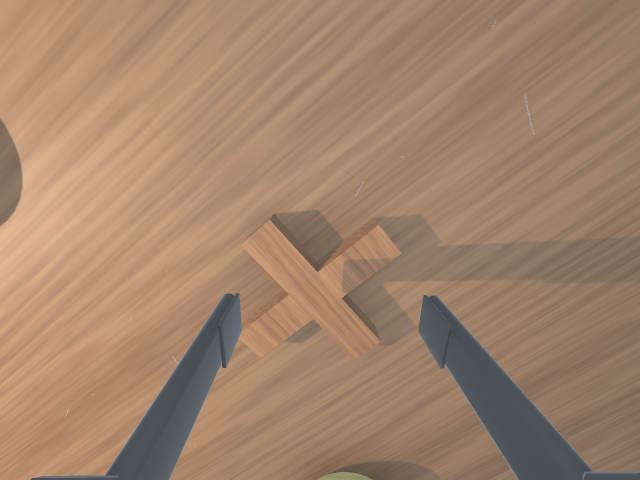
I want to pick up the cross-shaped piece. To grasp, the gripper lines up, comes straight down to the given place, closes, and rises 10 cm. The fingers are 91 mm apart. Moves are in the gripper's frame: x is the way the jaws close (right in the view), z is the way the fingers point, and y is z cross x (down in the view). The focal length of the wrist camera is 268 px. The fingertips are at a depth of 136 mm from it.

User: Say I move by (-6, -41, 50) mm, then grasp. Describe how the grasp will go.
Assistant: It slips out as the fingers close.
